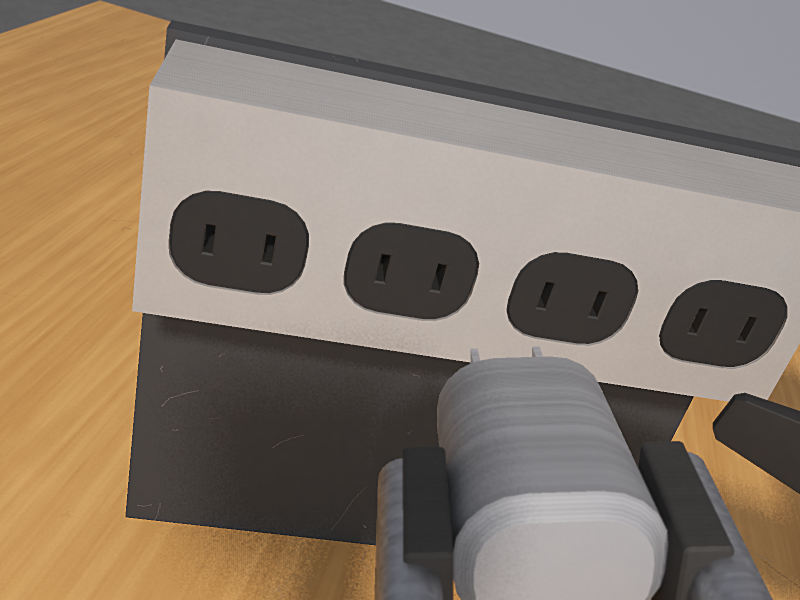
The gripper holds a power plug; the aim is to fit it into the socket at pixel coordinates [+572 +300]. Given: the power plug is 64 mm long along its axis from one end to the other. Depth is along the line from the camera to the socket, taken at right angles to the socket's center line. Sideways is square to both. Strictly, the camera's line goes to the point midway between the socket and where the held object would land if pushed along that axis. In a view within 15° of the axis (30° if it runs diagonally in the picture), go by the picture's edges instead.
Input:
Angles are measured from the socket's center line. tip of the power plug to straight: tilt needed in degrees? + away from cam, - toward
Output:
-9°

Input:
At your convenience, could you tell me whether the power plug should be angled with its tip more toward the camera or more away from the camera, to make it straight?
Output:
Toward

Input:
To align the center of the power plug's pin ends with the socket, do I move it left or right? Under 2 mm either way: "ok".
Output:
Right

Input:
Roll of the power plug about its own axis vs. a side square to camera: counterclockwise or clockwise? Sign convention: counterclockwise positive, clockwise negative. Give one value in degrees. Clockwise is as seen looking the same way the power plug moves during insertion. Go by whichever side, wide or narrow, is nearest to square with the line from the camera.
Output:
-15

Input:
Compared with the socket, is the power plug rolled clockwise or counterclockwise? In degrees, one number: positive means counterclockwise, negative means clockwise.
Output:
+14

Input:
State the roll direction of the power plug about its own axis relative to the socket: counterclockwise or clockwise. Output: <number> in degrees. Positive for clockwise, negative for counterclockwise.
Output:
-14

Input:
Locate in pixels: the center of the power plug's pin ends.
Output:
(504, 360)

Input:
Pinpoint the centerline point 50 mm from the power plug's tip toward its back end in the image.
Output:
(546, 512)

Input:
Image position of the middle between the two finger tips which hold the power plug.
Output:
(539, 493)

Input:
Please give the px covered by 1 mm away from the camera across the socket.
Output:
3.6

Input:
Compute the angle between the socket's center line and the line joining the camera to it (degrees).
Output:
36°

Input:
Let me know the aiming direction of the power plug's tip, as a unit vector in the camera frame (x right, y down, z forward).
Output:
[-0.02, -0.40, 0.91]

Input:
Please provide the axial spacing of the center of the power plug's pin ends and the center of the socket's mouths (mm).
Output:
20.7 mm

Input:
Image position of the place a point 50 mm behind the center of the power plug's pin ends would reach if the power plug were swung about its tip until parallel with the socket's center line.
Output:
(554, 548)

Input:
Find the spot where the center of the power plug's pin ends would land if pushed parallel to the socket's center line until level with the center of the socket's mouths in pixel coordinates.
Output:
(489, 306)
